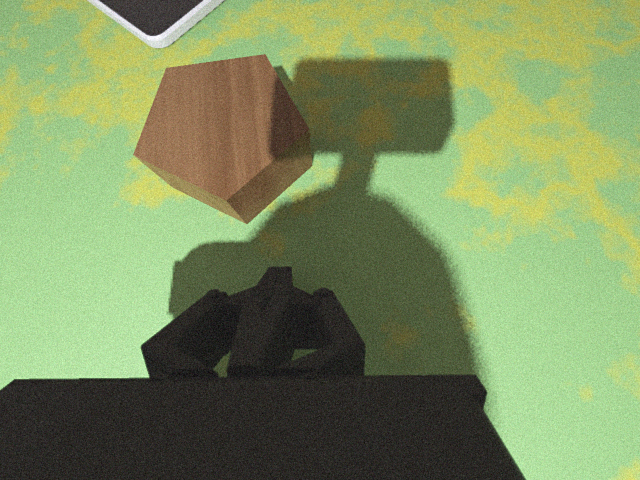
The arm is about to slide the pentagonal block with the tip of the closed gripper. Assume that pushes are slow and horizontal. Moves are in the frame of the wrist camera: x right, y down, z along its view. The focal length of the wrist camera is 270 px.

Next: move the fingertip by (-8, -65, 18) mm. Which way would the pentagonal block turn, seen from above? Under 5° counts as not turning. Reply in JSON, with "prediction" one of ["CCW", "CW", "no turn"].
{"prediction": "CCW"}
